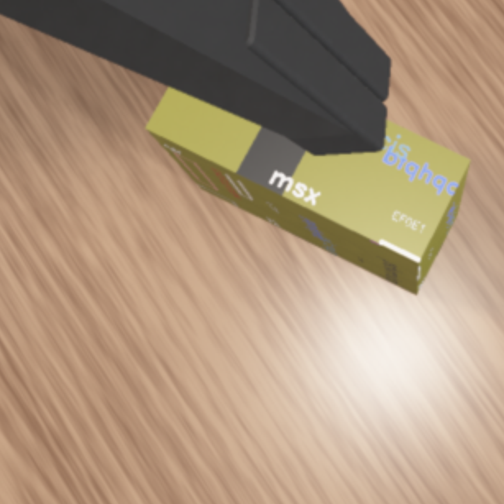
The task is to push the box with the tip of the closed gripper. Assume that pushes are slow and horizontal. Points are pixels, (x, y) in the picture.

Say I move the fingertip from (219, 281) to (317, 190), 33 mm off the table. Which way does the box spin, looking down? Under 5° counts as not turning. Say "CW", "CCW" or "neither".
neither
